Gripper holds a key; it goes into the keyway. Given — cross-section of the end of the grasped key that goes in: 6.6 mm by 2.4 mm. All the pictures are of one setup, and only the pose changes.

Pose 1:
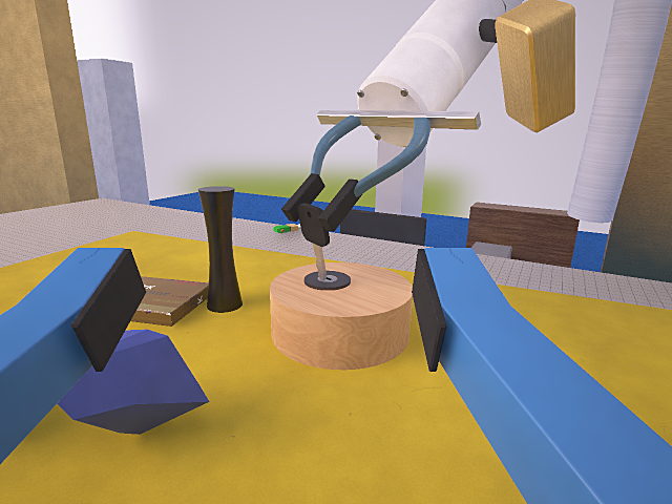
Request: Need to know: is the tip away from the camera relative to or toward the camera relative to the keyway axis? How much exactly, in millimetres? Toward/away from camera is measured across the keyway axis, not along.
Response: 3.0 mm toward
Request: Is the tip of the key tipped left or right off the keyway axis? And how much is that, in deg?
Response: 9° right
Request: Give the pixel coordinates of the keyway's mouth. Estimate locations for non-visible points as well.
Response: (327, 278)
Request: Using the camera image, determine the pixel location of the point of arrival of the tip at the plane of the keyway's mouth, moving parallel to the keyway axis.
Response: (322, 280)

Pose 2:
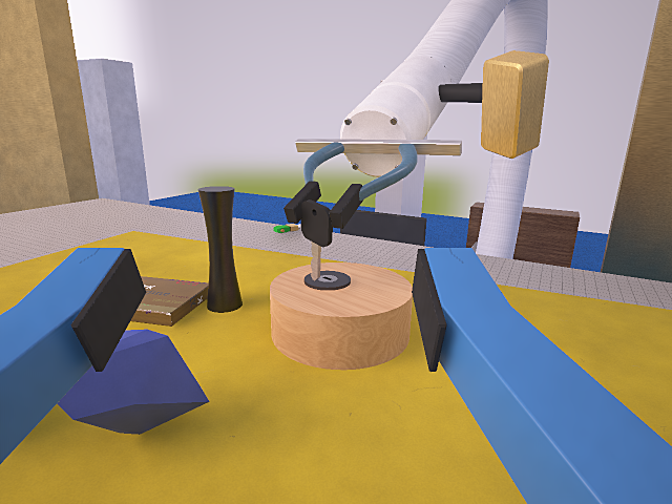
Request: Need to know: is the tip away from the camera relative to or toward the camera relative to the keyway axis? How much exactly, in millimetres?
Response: 8.0 mm toward
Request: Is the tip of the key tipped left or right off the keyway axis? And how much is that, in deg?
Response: 1° left
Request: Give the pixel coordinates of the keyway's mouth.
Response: (327, 278)
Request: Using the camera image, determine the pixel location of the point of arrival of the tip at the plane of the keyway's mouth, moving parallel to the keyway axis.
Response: (315, 283)

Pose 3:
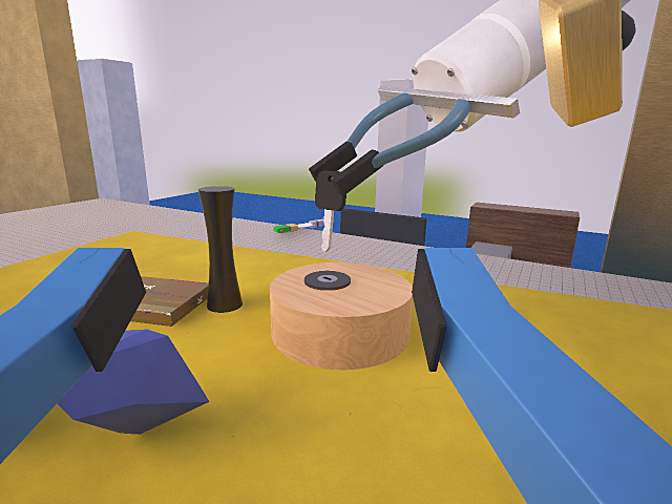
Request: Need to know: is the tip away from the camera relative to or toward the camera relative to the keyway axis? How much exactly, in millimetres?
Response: 2.0 mm away
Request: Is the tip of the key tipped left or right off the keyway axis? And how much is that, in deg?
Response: 5° left
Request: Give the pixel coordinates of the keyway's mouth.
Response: (327, 278)
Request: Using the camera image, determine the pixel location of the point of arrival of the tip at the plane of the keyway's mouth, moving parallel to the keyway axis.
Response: (325, 277)

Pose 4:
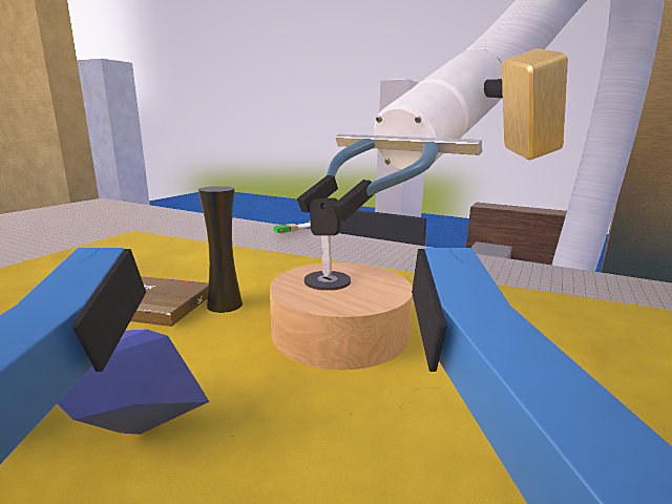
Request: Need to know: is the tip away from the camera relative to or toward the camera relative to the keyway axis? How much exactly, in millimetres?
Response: 2.6 mm away
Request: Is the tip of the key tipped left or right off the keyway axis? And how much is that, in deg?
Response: 3° right
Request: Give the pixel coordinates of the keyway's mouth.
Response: (327, 278)
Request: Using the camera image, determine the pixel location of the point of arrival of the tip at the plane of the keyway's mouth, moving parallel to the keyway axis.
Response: (327, 277)

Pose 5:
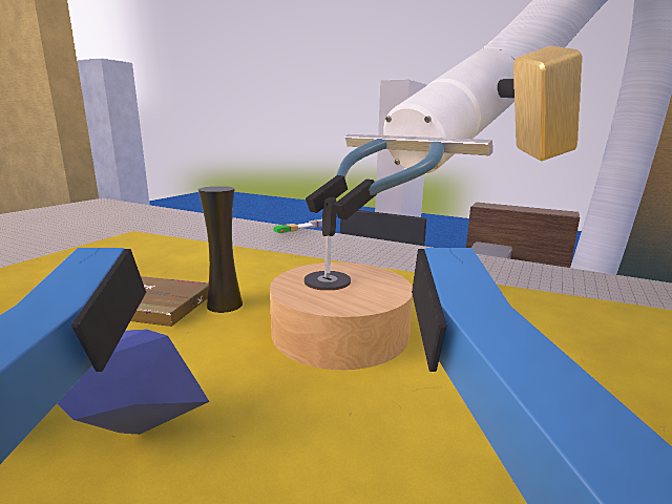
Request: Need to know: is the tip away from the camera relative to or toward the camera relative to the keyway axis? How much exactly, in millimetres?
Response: 2.9 mm toward
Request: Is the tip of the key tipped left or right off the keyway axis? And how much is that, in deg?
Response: 2° left
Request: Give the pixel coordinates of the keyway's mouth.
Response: (327, 278)
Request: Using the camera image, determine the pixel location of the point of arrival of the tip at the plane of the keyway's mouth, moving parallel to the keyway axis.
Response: (326, 280)

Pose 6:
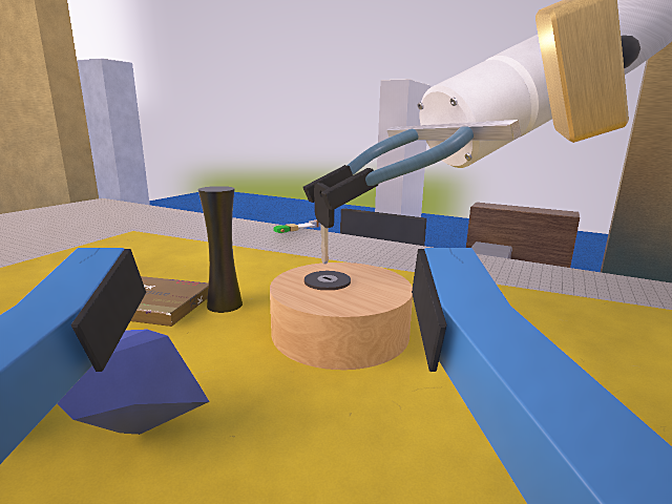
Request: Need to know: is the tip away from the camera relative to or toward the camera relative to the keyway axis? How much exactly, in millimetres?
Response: 0.6 mm away
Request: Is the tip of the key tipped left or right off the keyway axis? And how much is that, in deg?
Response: 1° right
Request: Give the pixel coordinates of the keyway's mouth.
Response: (327, 278)
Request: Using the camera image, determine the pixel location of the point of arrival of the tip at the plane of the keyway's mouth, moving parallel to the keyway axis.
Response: (324, 278)
